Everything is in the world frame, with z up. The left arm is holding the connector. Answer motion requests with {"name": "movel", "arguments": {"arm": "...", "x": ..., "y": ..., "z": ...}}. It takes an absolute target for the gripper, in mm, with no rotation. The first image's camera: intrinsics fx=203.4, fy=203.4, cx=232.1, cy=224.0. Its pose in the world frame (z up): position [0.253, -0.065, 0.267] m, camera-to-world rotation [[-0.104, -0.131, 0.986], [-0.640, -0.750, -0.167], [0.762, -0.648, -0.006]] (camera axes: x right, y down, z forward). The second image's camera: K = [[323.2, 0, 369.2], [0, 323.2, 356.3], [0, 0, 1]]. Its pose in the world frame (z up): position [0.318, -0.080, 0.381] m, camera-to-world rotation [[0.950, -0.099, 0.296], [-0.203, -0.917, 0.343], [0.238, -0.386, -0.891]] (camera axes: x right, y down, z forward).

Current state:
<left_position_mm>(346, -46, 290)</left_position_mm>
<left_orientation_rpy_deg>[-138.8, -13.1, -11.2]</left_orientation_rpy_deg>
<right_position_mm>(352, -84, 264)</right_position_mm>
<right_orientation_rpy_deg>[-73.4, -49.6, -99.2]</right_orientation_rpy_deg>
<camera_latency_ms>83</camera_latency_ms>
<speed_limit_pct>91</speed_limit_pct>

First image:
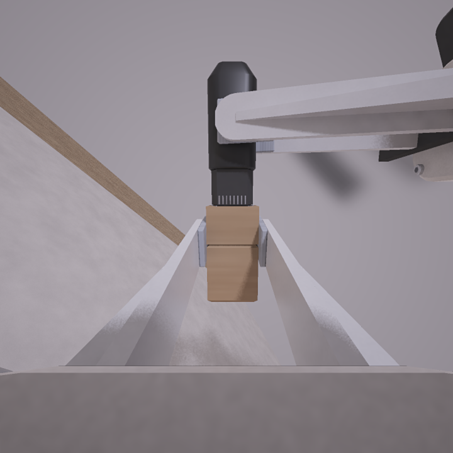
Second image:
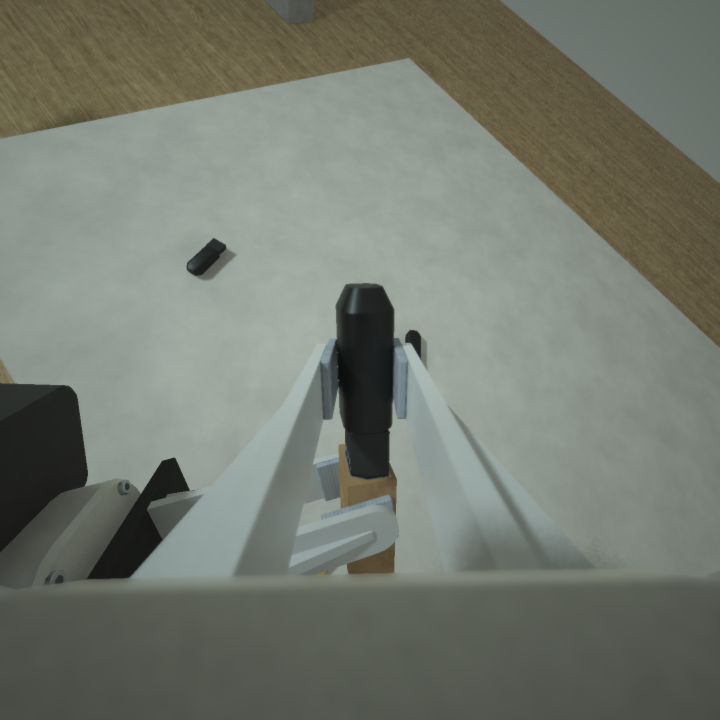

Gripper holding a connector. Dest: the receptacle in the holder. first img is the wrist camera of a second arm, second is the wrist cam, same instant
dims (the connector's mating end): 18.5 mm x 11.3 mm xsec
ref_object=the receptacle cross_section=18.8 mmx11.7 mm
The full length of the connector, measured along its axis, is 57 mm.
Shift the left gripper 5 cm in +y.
{"name": "movel", "arguments": {"arm": "left", "x": 346, "y": 4, "z": 290}}
